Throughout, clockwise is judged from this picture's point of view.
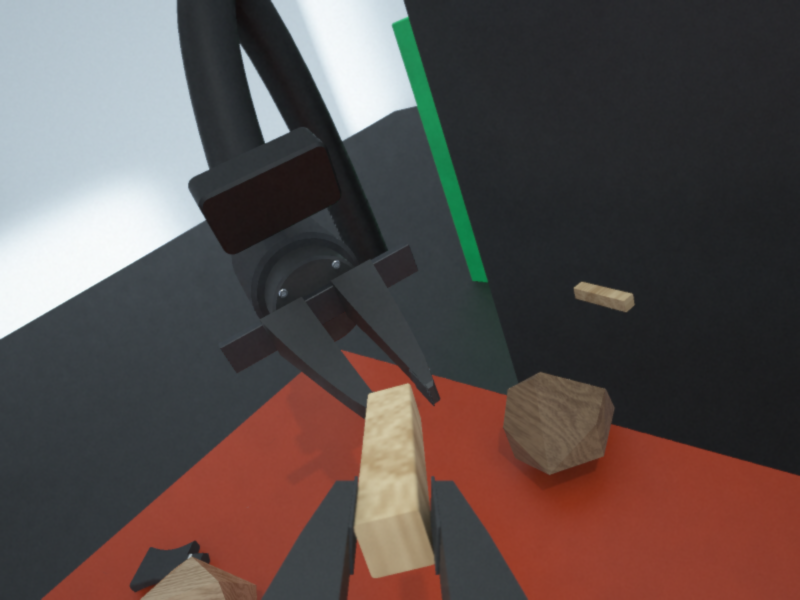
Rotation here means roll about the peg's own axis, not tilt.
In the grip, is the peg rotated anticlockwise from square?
yes
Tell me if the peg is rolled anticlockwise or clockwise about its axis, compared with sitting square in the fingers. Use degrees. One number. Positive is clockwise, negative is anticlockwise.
-16
